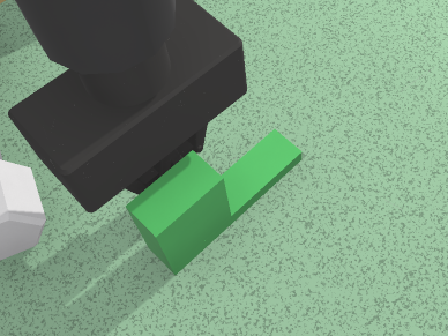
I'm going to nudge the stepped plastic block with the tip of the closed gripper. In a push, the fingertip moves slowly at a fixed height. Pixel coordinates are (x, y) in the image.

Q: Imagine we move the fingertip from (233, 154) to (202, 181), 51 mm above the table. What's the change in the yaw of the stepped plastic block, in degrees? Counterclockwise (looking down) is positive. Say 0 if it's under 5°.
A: 0
